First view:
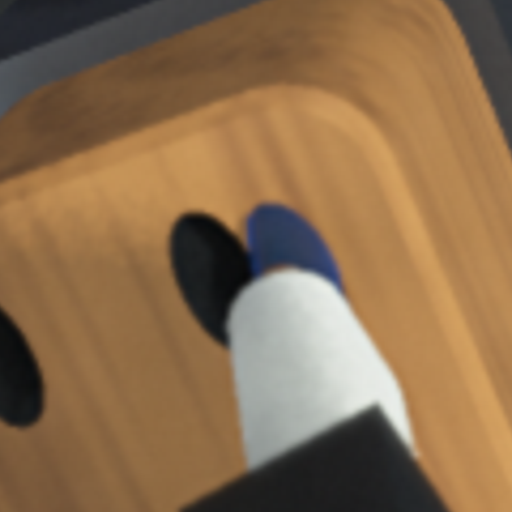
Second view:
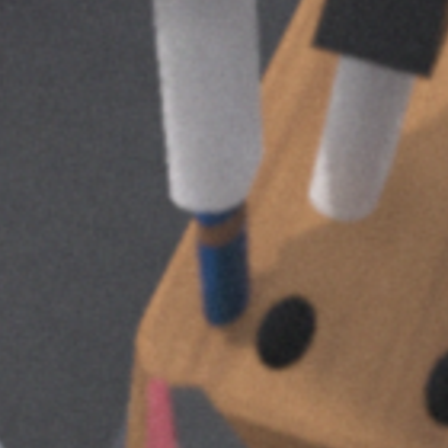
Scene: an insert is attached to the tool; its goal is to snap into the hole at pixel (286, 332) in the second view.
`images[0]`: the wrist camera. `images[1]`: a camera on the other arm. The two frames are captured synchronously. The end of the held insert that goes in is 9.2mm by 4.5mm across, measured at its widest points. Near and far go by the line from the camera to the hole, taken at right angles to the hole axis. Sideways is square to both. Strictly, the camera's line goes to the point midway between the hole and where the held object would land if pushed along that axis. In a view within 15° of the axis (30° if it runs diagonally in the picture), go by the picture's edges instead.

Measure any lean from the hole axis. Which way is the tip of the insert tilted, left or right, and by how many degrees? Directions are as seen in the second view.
Right, 11 degrees

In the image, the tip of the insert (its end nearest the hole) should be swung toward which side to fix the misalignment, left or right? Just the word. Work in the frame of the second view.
left

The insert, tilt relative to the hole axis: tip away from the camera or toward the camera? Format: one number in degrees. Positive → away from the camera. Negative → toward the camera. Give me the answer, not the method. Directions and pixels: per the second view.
-13

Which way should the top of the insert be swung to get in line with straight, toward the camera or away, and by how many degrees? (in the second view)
Toward the camera, 13°

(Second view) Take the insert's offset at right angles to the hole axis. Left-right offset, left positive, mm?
6.2 mm

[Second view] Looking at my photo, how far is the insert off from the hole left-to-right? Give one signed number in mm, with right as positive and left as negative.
-6.2 mm

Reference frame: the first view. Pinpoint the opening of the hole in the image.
(219, 282)

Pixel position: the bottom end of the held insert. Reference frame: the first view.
(294, 258)

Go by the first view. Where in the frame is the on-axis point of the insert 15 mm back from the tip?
(317, 371)

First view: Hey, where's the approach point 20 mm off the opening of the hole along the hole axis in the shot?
(139, 410)

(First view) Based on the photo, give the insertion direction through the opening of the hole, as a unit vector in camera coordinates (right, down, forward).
[0.18, -0.49, 0.86]

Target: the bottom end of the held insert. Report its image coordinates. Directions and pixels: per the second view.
(227, 302)

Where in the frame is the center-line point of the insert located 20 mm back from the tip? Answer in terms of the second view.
(214, 119)

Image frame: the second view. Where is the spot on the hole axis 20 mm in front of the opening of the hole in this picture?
(318, 188)

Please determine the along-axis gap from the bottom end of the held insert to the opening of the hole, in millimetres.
2.2

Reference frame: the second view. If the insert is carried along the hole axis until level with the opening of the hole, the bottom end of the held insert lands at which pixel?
(224, 316)

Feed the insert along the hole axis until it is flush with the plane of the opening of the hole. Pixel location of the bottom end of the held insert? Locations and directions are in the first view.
(302, 245)
